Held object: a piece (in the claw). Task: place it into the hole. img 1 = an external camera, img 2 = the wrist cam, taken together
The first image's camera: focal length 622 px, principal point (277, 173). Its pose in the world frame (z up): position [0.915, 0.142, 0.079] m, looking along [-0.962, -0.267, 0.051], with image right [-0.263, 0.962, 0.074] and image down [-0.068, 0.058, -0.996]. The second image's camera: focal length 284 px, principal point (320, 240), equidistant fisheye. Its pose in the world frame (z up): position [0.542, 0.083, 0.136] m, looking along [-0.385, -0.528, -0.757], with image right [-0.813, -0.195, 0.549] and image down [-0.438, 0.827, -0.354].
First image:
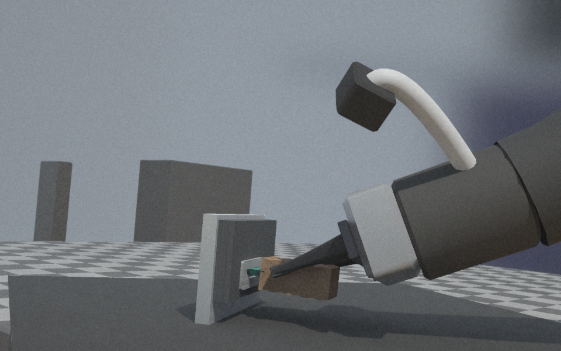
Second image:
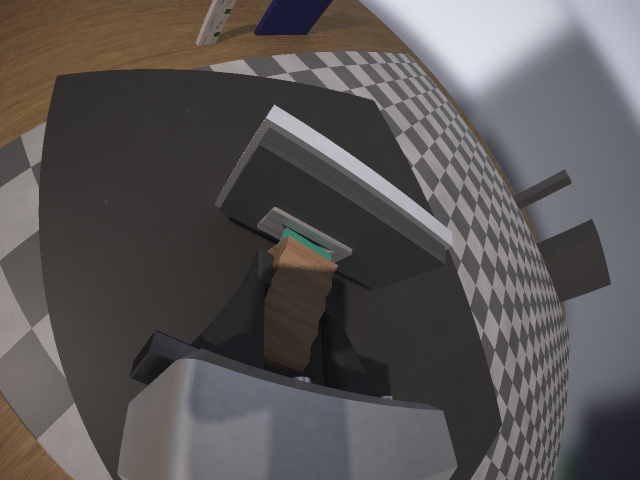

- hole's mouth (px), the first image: (253, 273)
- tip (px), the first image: (255, 270)
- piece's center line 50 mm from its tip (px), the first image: (324, 281)
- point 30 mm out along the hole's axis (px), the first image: (294, 277)
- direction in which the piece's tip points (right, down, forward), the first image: [-0.94, -0.09, 0.34]
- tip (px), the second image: (307, 243)
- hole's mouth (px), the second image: (304, 240)
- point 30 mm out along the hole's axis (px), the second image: (289, 299)
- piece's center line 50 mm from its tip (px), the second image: (270, 344)
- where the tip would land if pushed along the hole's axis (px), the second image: (307, 240)
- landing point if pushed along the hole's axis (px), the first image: (253, 270)
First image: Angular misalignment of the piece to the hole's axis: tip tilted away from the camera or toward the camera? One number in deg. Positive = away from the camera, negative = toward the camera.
3.9
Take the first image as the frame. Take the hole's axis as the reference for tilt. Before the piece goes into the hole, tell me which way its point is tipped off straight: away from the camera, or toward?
Away
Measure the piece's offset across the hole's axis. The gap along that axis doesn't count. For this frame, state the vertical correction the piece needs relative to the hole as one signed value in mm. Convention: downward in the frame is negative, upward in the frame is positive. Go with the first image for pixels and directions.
-2 mm
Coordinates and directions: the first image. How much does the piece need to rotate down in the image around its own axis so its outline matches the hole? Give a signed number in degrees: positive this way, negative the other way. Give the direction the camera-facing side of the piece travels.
0.5
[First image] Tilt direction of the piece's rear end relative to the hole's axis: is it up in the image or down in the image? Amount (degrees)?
down, 2.8°
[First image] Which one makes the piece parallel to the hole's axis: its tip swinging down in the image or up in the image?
down
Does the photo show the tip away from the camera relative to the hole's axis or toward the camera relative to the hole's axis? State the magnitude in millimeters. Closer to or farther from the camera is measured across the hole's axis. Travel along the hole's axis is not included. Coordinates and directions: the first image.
away, 1 mm
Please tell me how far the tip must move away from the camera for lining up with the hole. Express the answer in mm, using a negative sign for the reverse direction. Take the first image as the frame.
-1
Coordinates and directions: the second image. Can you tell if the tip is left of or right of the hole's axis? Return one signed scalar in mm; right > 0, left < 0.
1
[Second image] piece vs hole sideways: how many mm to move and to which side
1 mm, left
